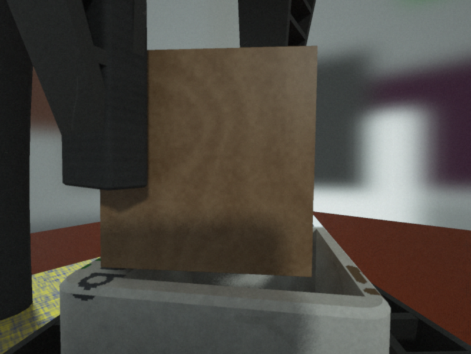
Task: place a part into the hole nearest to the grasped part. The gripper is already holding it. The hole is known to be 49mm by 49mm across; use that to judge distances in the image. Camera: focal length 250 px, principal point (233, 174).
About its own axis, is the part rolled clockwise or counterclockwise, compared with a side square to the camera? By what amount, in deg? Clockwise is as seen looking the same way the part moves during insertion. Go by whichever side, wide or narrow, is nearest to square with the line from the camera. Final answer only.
8° clockwise
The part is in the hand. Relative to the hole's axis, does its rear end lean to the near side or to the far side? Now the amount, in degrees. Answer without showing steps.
0°
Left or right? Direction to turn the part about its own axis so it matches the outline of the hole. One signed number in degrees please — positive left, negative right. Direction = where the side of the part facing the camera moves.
3
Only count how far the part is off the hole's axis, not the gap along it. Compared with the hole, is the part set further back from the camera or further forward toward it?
Further back
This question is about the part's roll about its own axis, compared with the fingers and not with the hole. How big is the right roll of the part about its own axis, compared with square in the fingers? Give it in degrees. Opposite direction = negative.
29
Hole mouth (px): (246, 246)
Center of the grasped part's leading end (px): (217, 239)
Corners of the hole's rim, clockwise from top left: (122, 278), (192, 223), (316, 228), (365, 296)
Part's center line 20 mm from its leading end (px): (218, 173)
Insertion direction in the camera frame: [-0.01, 1.00, 0.05]
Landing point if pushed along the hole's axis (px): (217, 244)
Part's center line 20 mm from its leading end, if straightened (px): (218, 173)
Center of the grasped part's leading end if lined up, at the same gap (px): (246, 241)
